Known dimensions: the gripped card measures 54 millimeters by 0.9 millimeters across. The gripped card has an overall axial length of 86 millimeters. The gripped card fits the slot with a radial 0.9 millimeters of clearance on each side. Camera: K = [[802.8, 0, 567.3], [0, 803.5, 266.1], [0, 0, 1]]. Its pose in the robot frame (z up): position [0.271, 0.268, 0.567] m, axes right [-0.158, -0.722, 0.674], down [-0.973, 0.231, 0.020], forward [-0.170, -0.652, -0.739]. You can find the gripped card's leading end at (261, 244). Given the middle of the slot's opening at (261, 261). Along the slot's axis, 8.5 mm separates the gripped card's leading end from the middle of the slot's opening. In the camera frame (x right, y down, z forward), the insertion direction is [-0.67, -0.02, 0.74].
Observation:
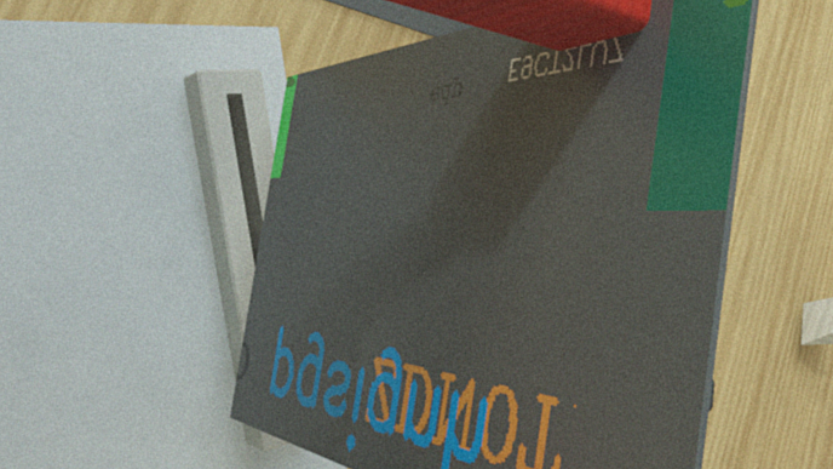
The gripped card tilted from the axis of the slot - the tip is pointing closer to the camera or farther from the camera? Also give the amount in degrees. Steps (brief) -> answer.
If it were straight, the gripped card would be seen about 21° from end-on
It's seen about 24° from end-on
Its back end leans 24 - 21 = 3° farther from the camera, so its tip points closer to the camera
Answer: closer, 3 deg
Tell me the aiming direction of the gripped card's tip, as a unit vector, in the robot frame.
[0.03, 0.04, -1.00]
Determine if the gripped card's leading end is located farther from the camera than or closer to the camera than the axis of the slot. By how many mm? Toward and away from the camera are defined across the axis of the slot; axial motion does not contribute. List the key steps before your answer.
Tip at (261, 244), slot at (261, 261)
Gap along the axis ≈ 8.5 mm
Pushed straight in, it lands at (241, 244)
Its miss has a component of 21.1 px closer to the camera
Scale that way ≈ 6.04 px/mm
Offset = 21.1 / 6.04 = 3.5 mm
Answer: closer, 3.5 mm
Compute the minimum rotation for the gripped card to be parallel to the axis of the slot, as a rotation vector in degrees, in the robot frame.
[-2, 2, 0]
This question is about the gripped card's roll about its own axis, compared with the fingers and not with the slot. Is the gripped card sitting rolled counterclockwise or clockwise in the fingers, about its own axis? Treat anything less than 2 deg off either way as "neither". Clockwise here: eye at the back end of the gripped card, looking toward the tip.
clockwise
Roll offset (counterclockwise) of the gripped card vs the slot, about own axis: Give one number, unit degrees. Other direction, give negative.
-19
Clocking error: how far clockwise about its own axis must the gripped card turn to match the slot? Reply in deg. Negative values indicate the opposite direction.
-19
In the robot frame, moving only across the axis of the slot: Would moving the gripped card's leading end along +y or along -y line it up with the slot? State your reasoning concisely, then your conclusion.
Move down in the image ≈ 2.7 mm, along [-0.97, 0.24, 0.00]
Move farther from the camera ≈ 3.5 mm, along [-0.24, -0.97, 0.00]
y: 2.7 × 0.24 + 3.5 × -0.97 = -2.7 mm
Answer: -y
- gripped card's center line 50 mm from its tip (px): (455, 255)
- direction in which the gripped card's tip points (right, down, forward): [-0.71, -0.04, 0.71]
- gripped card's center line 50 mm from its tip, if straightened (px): (437, 245)
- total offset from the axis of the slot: 4.4 mm
